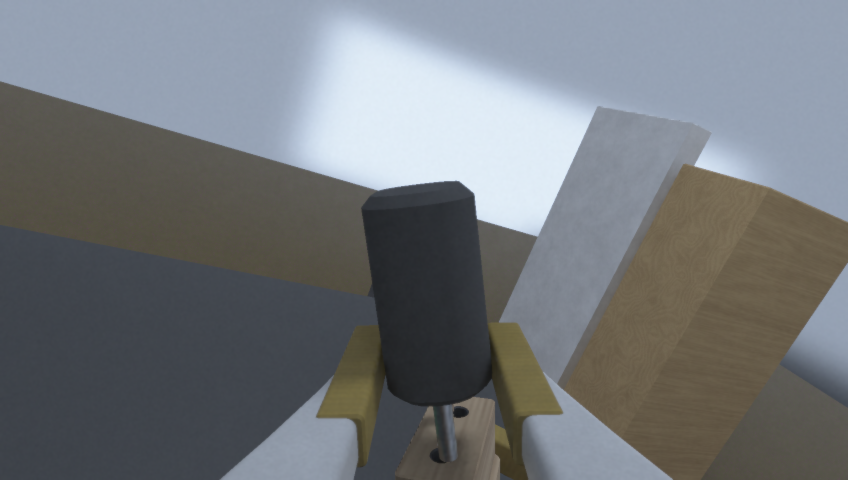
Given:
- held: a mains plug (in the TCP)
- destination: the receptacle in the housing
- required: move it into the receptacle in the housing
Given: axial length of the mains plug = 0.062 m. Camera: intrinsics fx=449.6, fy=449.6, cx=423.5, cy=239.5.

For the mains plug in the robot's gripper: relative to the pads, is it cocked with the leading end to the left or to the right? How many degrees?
5 degrees right

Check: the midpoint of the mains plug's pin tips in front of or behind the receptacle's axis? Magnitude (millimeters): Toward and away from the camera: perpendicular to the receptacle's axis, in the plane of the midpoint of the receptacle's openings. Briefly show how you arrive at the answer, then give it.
Leading end at (447, 432), receptacle at (450, 431)
Gap along the axis ≈ 2.1 mm
Pushed straight in, it lands at (447, 440)
Its miss has a component of 8.4 px toward the viewer
Scale that way ≈ 2.41 px/mm
Offset = 8.4 / 2.41 = 3.5 mm
=> 3.5 mm in front

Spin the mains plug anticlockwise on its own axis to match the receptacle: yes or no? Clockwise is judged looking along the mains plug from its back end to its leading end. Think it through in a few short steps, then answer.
Across its leading end, its midline runs from (439, 433) to (455, 431)
Matched to the receptacle, that would run from (439, 432) to (455, 433)
So it's rolled about 15° anticlockwise
=> No

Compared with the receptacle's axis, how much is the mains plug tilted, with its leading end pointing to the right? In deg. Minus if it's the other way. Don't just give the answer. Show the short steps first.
Leading end at (447, 432)
50 mm back along its center line: (423, 238)
If it were straight, that would be at (443, 236)
The difference has a component of 19.9 px to the left
At about 4.33 px/mm, that's 19.9 / 4.33 = 4.6 mm
Its back end leans asin(4.6 / 50) = 5° that way, so its leading end points to the right
=> 5

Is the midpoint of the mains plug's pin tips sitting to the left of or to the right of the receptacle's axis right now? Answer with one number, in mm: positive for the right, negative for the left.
-0.8

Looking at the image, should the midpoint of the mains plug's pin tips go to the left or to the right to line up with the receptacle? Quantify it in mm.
0.8 mm right
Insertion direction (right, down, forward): [0.03, 0.98, 0.19]
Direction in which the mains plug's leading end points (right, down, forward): [0.12, 0.98, 0.18]
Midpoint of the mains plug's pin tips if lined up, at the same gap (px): (450, 424)
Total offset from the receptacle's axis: 3.6 mm
